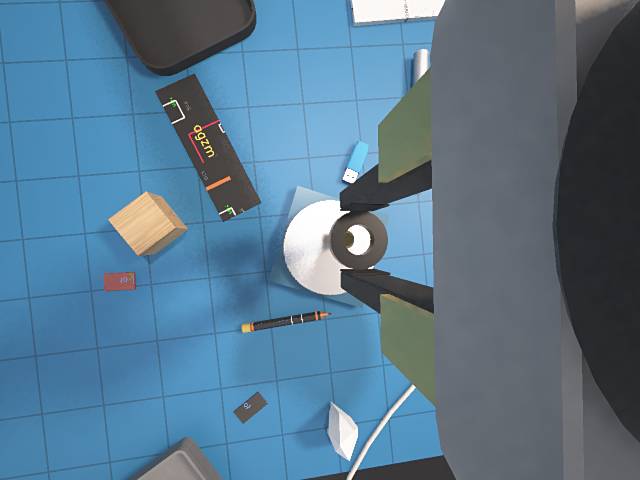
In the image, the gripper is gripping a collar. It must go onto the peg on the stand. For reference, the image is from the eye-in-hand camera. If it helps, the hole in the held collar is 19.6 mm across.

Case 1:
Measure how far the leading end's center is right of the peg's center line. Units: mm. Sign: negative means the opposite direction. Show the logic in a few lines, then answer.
Leading end at (356, 240), peg at (346, 239)
Gap along the axis ≈ 12.3 mm
Pushed straight on, it lands at (352, 240)
Its miss has a component of 6.2 px right
Scale that way ≈ 1.39 px/mm
Offset = 6.2 / 1.39 = 4.5 mm
So: 4.5

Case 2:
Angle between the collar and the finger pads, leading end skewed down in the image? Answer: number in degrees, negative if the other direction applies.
0
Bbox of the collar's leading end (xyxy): [328, 211, 383, 268]
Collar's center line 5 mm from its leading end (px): (358, 239)
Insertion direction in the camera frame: [-0.08, 0.00, 1.00]
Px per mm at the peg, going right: 1.4
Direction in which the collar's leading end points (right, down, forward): [-0.15, 0.02, 0.99]
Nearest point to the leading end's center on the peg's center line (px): (349, 239)
